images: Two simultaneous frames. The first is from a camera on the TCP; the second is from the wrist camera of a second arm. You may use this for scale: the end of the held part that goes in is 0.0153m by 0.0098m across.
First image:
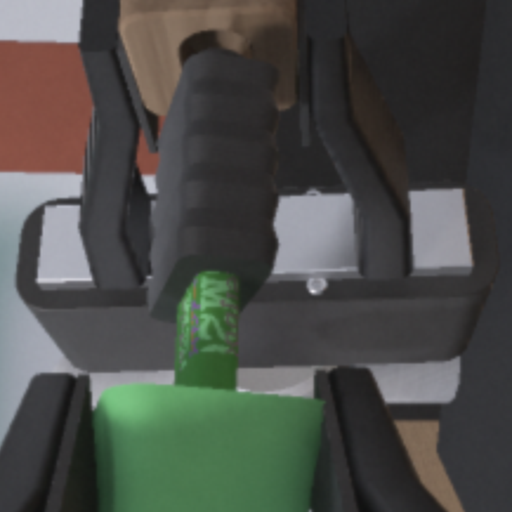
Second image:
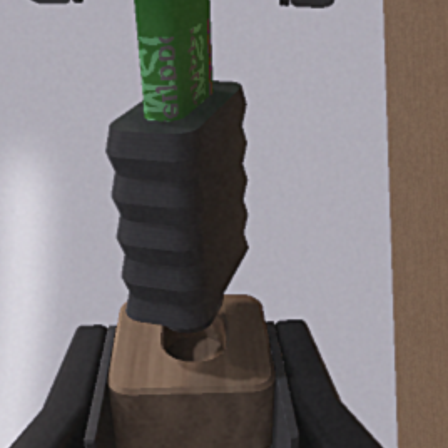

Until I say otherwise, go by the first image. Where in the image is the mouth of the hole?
(217, 63)
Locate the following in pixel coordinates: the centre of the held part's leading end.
(216, 73)
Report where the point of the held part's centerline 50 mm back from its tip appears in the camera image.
(205, 357)
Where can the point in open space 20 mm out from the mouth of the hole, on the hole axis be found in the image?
(217, 164)
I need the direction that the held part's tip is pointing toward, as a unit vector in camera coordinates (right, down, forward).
[0.02, -0.92, 0.39]
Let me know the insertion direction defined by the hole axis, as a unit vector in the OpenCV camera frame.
[-0.01, -0.92, 0.40]
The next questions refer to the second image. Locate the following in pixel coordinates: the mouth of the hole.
(194, 331)
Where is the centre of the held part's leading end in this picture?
(194, 310)
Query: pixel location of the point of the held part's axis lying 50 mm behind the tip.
(176, 38)
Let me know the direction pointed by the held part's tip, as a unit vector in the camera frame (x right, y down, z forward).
[0.05, 0.87, 0.48]
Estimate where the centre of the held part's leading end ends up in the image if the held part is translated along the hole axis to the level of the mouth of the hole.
(194, 325)
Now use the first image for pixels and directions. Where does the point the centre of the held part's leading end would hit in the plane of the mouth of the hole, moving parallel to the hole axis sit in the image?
(216, 56)
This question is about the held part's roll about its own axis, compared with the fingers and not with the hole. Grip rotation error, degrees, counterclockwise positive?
-14°
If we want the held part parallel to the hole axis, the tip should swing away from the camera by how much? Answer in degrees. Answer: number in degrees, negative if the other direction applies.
0
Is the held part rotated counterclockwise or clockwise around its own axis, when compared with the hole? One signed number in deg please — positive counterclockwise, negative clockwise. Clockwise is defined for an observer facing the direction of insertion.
-20
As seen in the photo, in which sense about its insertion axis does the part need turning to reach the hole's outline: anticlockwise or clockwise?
anticlockwise
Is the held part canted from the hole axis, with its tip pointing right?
yes
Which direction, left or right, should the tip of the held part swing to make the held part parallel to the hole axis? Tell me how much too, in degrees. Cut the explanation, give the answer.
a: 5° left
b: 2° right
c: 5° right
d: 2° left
d
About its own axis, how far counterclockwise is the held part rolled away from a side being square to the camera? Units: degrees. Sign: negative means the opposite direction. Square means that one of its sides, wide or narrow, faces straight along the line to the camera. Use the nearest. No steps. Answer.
-12
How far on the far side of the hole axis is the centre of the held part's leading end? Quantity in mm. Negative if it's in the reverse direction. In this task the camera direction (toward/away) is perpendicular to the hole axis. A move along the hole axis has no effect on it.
-1.9
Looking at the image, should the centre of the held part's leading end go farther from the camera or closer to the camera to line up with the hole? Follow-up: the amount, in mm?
farther, 1.9 mm
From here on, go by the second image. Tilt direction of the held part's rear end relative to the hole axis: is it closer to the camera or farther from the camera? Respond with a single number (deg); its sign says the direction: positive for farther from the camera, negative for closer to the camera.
0
